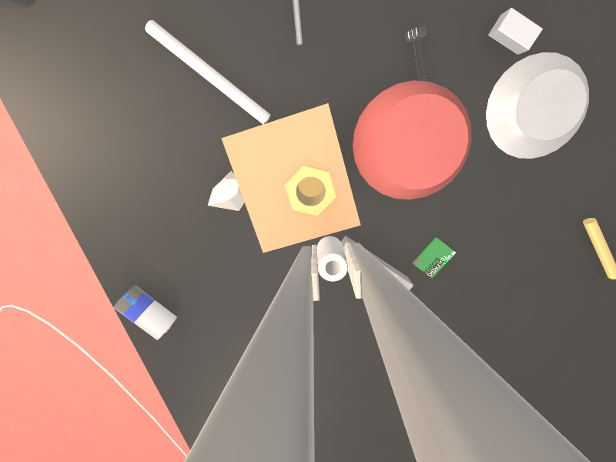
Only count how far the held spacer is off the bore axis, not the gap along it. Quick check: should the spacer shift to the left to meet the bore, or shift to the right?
It should shift to the left.
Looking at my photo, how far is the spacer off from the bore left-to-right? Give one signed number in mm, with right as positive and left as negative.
+8.4 mm
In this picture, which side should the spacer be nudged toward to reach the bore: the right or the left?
It should be nudged toward the left.
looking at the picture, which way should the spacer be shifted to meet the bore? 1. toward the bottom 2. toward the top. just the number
2
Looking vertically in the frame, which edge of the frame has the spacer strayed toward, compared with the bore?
The bottom edge
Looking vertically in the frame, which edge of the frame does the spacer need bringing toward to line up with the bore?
The top edge
